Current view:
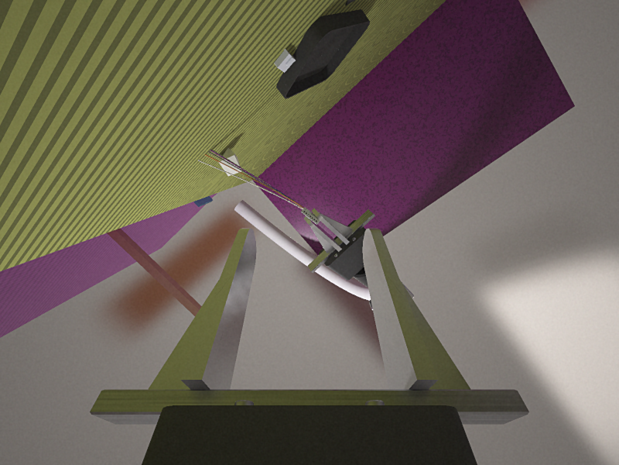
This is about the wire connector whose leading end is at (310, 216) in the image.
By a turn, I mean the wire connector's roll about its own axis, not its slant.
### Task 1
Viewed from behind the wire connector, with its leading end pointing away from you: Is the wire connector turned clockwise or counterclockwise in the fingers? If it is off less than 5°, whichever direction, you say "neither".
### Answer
Clockwise
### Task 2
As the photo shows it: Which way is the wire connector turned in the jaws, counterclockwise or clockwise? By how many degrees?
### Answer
Counterclockwise, 8°
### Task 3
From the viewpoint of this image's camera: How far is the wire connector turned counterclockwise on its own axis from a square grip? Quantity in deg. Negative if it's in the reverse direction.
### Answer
+8
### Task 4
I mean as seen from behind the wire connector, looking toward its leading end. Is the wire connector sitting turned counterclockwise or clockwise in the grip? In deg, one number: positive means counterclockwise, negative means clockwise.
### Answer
-8
